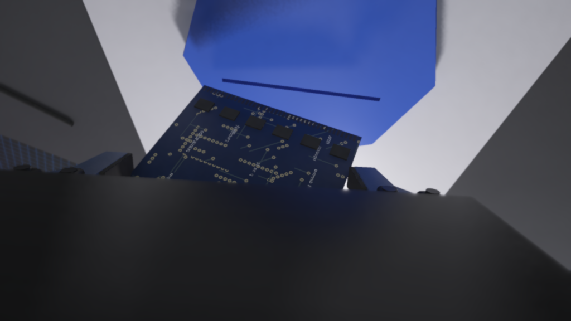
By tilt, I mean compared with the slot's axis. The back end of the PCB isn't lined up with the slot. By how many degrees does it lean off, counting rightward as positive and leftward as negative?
-15°
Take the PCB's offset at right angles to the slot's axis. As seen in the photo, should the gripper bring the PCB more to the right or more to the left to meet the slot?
It should bring it more to the right.
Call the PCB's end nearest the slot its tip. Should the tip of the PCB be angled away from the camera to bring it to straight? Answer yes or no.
yes
